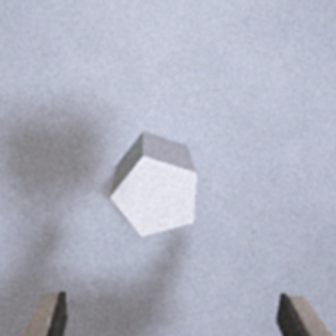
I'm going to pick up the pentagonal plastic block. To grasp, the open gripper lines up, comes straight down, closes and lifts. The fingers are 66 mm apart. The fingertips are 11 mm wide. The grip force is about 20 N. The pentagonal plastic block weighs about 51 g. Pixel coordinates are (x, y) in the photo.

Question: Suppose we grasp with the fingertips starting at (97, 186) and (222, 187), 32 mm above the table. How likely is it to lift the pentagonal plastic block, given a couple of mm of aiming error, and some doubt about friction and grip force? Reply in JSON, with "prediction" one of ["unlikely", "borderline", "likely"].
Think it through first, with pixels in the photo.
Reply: Way in: clear.
The fingers overlap it by 11 mm from their tips.
Width at the pads: 42 mm
Once gripped, the pads press on it head-on.
Weight: about 51 g
Center of mass: (155, 180), 3 mm horizontally from the middle of where it's gripped
The pads can hold that.
Answer: {"prediction": "likely"}
